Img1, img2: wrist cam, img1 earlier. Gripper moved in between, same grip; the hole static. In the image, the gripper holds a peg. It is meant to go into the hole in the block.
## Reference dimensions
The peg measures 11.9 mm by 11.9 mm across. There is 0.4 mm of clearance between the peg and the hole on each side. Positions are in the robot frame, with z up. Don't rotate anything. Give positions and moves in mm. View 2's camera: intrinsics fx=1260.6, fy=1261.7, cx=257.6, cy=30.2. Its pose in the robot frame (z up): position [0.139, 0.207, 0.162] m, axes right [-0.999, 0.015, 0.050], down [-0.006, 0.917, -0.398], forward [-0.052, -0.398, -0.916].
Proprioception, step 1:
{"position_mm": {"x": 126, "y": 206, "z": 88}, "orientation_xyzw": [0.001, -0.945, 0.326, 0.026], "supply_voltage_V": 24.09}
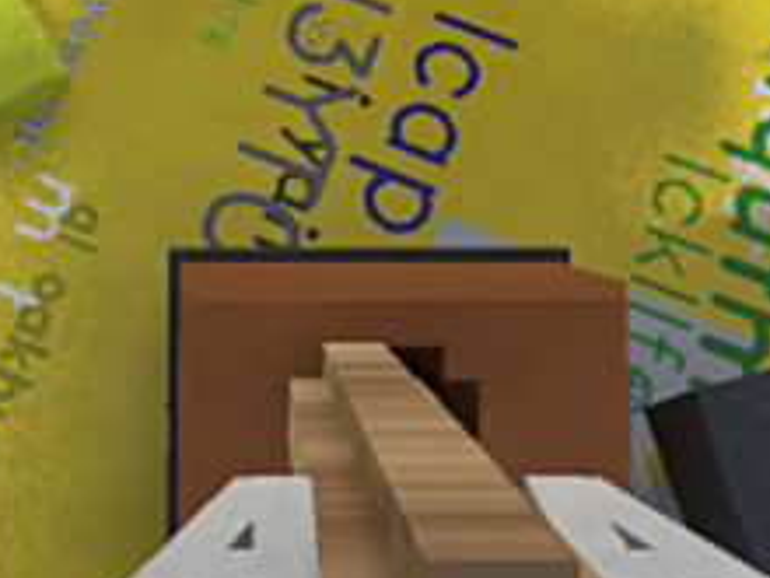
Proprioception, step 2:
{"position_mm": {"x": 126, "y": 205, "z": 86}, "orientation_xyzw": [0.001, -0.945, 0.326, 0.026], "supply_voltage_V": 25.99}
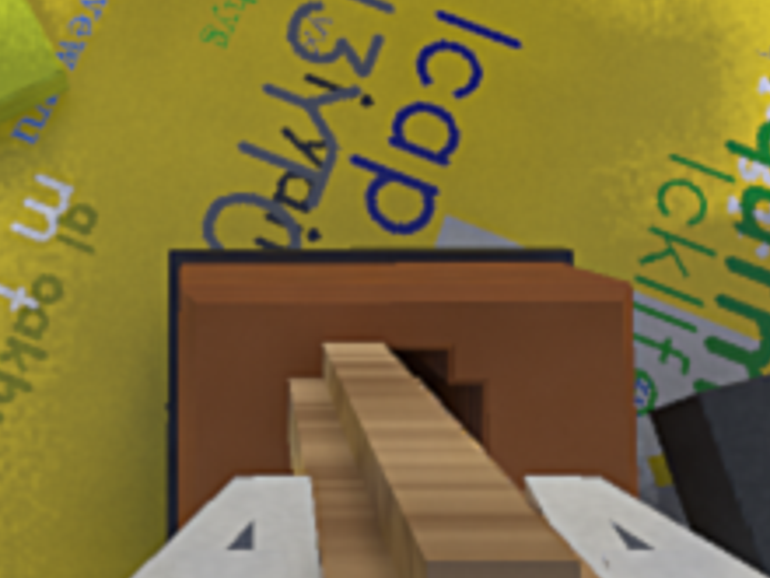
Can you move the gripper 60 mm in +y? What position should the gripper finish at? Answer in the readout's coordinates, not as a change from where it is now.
{"x": 126, "y": 265, "z": 86}

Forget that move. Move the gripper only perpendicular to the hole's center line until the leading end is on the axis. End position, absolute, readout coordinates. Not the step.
{"x": 120, "y": 206, "z": 86}

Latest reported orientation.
[0.001, -0.945, 0.326, 0.026]

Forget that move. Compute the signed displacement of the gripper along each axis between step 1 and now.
{"x": 0, "y": -1, "z": -2}
